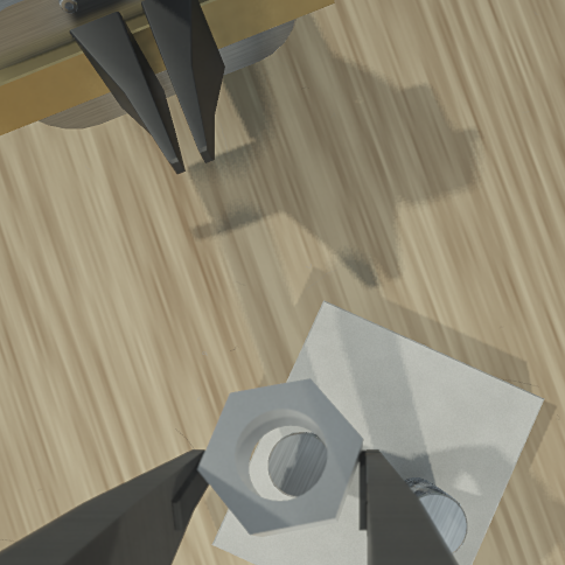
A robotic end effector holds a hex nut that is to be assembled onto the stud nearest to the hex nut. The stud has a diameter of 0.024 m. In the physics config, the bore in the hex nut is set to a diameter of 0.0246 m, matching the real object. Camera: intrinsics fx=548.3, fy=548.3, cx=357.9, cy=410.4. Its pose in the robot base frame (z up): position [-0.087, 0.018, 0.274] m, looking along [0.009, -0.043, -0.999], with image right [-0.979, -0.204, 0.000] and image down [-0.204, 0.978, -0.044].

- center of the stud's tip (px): (300, 465)
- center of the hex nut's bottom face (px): (289, 465)
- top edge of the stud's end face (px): (300, 434)
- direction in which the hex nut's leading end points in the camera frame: [-0.01, 0.25, 0.97]
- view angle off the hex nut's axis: 10.9 deg
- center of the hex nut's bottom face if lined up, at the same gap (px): (291, 470)
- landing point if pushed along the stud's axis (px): (299, 461)
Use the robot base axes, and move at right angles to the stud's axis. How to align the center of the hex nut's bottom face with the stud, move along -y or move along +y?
+y
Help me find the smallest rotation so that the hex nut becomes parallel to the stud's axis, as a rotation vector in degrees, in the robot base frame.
[-12, -2, 0]
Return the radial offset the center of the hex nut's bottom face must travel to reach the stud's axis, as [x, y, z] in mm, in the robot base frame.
[-0.7, 1.3, 0.0]
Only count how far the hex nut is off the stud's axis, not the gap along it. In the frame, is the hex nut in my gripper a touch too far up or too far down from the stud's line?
up
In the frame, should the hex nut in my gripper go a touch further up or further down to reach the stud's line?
down
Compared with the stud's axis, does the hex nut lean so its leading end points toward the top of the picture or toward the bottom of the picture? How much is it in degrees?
down, 11.9 deg
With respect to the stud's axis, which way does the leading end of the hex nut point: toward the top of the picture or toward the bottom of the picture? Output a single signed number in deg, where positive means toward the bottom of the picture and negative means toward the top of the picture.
11.9
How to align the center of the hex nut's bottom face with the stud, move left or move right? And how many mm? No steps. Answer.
0 mm
